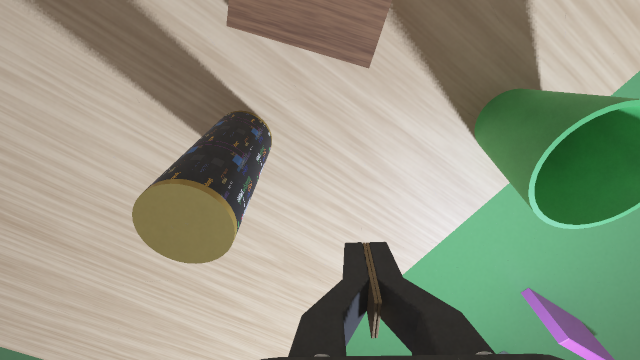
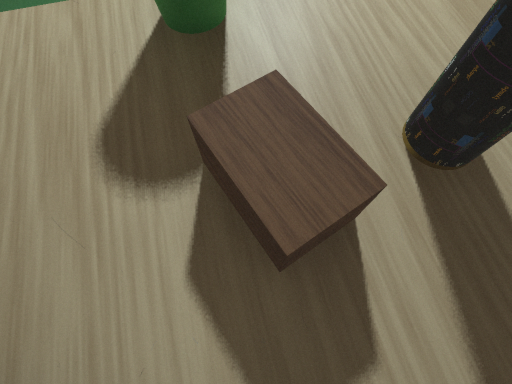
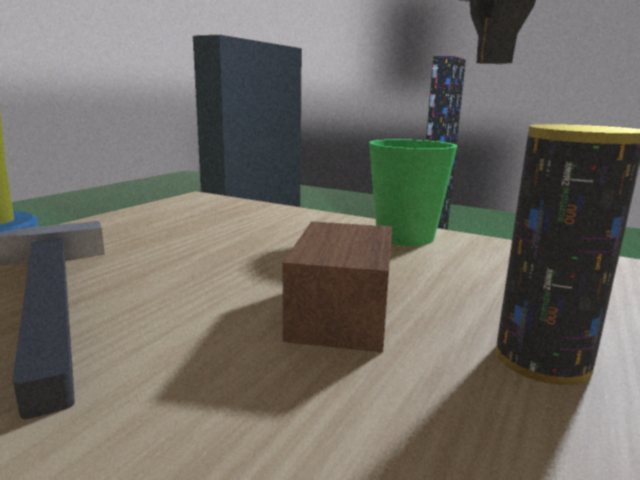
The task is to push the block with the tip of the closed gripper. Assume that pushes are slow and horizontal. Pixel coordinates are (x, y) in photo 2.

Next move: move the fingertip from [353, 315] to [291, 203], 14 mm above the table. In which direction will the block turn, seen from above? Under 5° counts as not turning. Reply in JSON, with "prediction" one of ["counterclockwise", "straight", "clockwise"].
{"prediction": "straight"}
